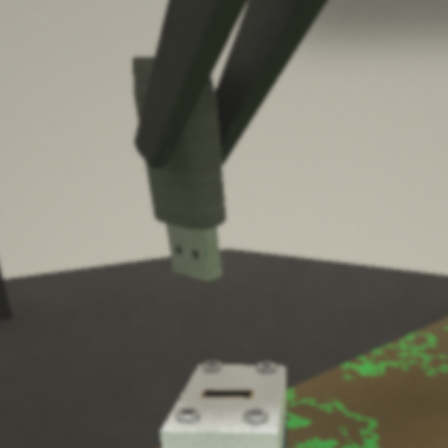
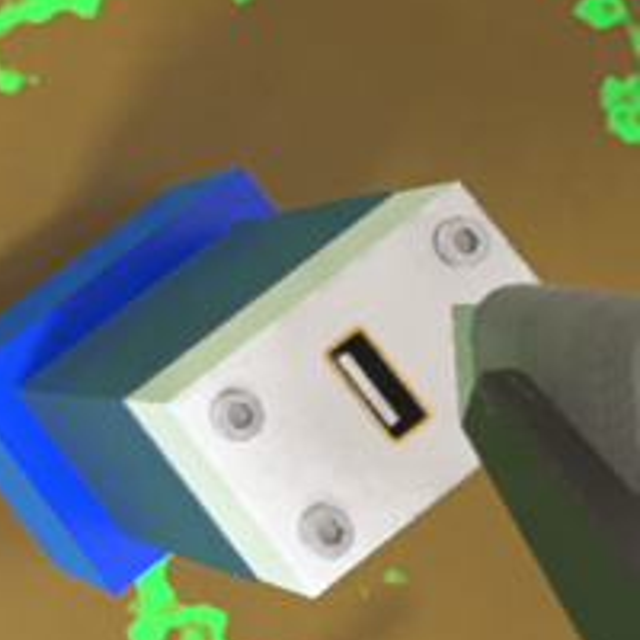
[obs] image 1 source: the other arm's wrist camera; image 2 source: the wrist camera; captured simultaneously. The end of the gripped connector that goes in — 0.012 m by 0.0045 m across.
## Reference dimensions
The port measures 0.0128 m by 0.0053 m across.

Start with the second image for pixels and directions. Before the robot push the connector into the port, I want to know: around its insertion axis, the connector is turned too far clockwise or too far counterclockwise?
Too far clockwise
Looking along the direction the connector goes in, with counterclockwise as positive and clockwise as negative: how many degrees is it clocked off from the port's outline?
-34°
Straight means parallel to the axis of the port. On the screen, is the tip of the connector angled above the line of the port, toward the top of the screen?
Yes
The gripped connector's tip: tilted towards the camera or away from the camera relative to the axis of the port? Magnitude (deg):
Away, 9 degrees
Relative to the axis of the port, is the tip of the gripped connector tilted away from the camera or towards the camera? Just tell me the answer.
Away
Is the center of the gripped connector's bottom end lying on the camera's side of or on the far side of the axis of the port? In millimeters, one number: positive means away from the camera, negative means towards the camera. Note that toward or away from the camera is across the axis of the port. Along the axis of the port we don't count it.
-5.4
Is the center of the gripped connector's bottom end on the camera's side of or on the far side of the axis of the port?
Camera's side
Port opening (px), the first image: (227, 393)
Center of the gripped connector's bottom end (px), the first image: (197, 274)
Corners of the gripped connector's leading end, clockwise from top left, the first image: (172, 271), (186, 266), (222, 276), (209, 282)
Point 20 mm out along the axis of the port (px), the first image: (223, 319)
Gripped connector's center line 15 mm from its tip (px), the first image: (188, 206)
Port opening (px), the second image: (377, 384)
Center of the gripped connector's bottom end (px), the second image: (478, 364)
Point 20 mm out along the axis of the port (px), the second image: (470, 388)
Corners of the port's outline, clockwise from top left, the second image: (326, 354), (359, 328), (428, 416), (395, 442)
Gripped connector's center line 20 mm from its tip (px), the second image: (569, 387)
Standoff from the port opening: 31.5 mm
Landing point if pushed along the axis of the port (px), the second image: (331, 362)
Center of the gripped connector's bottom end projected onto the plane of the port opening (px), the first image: (206, 397)
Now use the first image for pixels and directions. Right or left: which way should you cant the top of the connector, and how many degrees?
Right, 3 degrees
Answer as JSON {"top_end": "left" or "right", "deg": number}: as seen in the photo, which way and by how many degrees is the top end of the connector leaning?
{"top_end": "left", "deg": 3}
